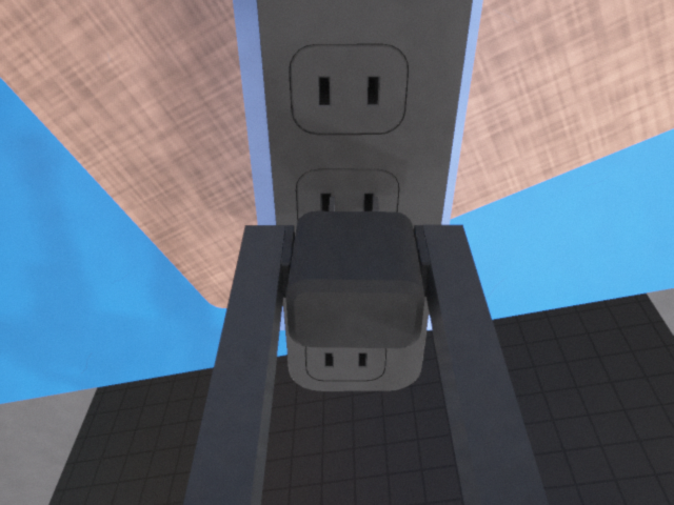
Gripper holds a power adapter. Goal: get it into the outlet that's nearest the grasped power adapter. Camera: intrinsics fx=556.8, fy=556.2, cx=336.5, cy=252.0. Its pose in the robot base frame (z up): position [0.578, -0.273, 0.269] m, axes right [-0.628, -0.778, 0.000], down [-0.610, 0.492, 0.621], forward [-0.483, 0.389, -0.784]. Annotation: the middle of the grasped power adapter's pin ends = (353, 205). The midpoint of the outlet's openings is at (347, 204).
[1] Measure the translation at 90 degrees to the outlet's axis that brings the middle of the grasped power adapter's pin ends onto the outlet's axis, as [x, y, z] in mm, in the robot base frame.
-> [1.1, 1.6, 0.0]
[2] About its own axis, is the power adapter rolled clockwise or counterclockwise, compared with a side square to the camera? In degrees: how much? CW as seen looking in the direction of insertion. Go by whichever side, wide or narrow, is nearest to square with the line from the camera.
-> 1° clockwise
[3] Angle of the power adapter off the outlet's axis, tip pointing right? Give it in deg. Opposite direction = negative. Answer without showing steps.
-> 1
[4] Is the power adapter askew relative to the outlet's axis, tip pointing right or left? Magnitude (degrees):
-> 1° right
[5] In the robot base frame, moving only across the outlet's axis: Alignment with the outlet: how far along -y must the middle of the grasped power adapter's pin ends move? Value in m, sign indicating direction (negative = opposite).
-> -0.0016
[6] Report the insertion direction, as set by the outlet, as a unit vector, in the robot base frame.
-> [0.00, 0.00, -1.00]
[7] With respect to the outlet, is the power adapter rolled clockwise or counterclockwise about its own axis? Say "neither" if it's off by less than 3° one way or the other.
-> neither
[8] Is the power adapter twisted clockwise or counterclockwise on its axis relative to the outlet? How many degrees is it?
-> 0°
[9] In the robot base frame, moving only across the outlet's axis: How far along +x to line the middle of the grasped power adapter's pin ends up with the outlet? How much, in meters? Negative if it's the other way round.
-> 0.0011
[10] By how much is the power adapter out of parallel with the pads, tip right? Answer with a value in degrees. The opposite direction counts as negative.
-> 1
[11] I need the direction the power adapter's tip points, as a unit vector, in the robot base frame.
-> [-0.07, 0.03, -1.00]
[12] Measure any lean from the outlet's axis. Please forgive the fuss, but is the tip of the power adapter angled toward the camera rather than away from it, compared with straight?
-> No
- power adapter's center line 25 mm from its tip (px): (354, 252)
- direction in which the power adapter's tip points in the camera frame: [0.02, -0.56, 0.83]
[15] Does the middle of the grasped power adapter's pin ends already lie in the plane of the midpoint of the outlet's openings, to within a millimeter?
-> yes
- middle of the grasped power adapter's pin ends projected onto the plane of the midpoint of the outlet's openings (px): (353, 204)
